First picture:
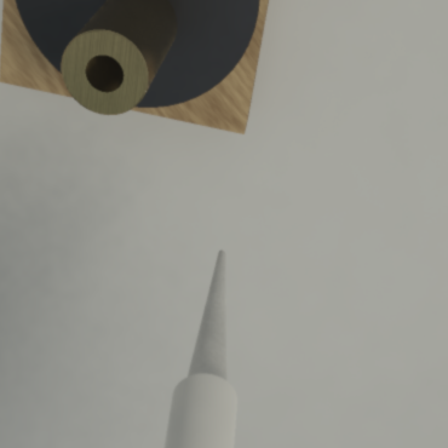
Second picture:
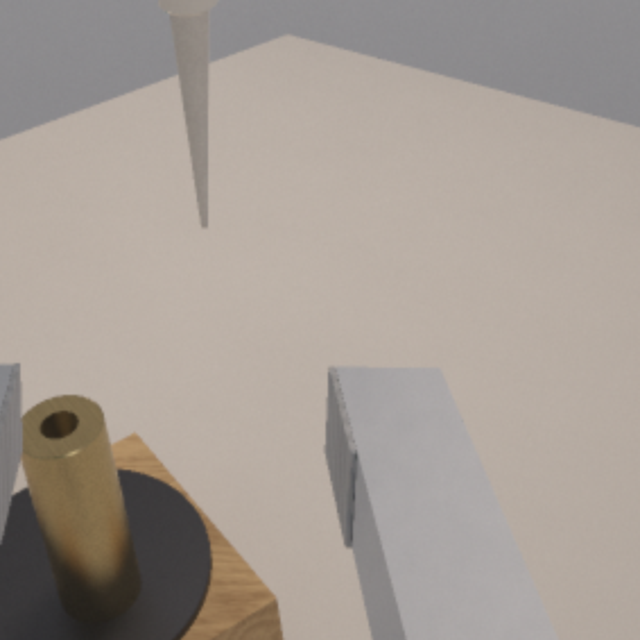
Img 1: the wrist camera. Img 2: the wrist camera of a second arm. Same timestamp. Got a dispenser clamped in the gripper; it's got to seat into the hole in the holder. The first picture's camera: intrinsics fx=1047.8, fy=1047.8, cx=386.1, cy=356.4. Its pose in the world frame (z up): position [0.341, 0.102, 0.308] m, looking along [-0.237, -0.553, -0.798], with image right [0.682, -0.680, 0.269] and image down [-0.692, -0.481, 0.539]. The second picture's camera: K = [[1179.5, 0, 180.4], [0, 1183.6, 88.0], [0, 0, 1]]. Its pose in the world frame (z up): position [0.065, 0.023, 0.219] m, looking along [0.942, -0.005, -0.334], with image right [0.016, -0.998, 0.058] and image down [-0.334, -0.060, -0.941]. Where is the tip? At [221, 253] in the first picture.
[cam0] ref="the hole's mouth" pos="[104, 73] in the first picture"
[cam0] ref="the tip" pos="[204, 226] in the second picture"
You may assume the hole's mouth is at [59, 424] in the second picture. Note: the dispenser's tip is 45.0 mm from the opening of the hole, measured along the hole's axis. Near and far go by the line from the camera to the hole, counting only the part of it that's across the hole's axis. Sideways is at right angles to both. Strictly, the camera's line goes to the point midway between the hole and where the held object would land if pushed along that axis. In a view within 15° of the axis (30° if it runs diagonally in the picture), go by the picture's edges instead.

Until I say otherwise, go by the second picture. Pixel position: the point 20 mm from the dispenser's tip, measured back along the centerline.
[198, 141]
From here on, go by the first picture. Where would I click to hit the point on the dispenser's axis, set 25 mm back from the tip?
[214, 319]
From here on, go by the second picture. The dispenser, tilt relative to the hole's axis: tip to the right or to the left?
left
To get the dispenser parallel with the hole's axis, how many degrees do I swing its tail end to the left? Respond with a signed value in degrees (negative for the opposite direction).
4.1
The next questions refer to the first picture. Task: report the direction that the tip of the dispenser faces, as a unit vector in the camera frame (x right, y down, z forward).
[-0.07, -0.58, 0.81]
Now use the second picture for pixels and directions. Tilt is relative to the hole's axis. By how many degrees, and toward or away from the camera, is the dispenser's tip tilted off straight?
2.9 degrees, away from the camera.
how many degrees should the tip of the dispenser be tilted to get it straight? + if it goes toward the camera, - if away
+2.9°
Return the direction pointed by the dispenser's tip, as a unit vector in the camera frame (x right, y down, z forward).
[0.07, 0.88, 0.48]
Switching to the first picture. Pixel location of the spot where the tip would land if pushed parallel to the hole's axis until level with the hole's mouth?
[239, 175]
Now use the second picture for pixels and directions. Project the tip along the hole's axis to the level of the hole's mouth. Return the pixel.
[233, 397]
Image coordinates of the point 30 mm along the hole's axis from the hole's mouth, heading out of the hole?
[31, 315]
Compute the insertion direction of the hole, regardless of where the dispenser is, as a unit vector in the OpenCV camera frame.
[0.15, 0.88, 0.44]
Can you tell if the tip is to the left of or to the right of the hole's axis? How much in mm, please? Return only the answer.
38 mm right
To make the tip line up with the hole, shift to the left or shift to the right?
left
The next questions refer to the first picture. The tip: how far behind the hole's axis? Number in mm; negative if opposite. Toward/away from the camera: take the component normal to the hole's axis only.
9
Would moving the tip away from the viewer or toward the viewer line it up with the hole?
toward
